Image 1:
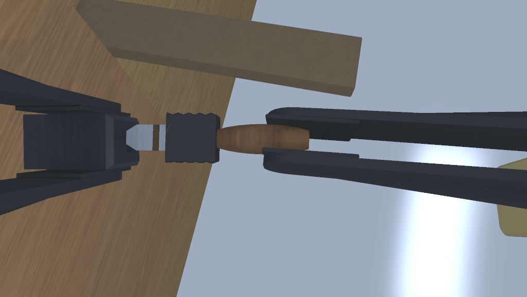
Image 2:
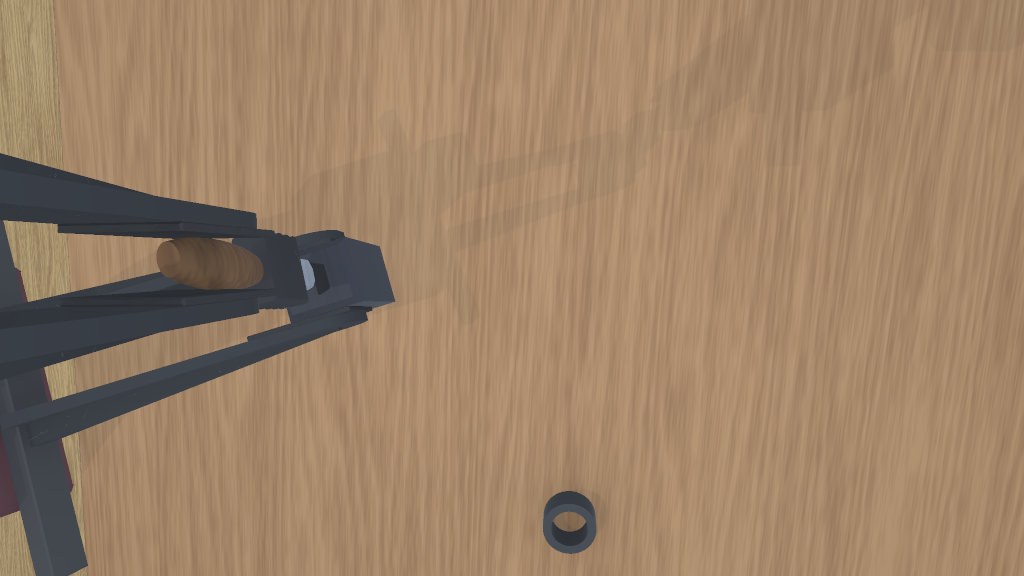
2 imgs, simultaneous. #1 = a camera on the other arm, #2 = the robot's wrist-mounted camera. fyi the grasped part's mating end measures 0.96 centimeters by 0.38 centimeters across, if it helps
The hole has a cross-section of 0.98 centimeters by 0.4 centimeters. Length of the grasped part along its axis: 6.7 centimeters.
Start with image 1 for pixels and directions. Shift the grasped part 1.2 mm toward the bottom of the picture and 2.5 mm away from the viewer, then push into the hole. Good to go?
No. Swing the grasped part's back end 2 degrees toward the viewer, pivoting on its leading end. Roll it 4 degrees anticlockwise, as seen from its back end. Then make that move, and guide it straight in.

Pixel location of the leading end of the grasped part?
(127, 137)

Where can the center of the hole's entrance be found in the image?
(129, 140)

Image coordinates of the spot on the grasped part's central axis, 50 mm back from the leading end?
(261, 139)

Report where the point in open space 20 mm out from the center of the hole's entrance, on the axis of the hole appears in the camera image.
(180, 140)

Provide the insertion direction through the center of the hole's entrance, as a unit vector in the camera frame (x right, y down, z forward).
[-0.99, 0.00, 0.10]

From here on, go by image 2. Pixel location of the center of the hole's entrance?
(320, 277)

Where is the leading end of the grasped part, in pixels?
(310, 275)

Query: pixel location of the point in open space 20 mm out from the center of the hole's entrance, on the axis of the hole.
(287, 273)

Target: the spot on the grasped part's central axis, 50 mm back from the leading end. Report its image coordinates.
(217, 264)

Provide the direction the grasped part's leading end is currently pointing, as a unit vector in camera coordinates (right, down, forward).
[0.09, 0.02, 1.00]

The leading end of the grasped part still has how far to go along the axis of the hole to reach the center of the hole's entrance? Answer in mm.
0.4 mm

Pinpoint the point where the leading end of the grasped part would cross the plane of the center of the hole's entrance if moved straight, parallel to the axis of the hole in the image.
(311, 275)

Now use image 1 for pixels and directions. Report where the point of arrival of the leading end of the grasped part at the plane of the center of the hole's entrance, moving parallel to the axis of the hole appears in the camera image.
(126, 137)
